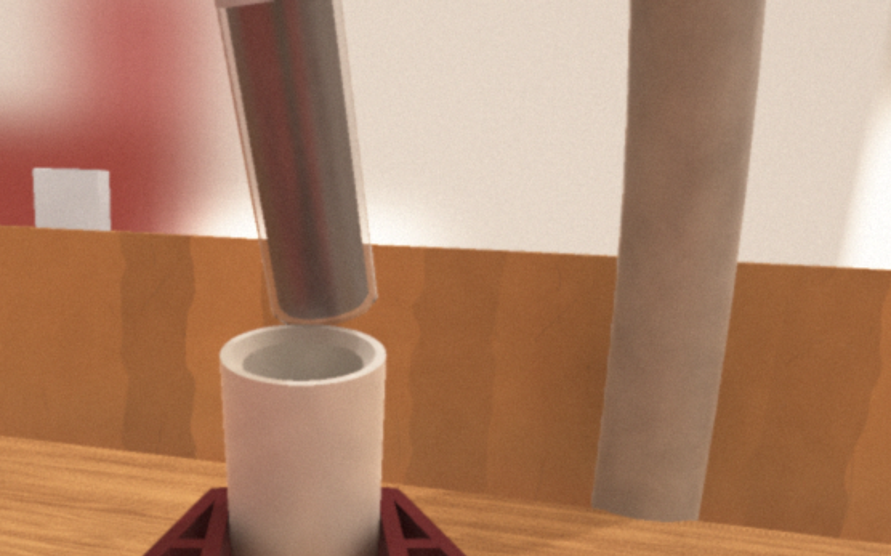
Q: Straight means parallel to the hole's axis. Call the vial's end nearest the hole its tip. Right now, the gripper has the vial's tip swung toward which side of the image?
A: Right
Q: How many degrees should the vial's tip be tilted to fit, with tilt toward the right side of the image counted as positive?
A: -8.5°
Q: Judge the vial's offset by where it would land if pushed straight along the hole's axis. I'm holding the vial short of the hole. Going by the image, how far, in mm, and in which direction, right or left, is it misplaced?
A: 3 mm, right
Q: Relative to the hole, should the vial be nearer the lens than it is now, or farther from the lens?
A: Nearer
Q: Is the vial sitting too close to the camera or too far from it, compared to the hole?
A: Too far
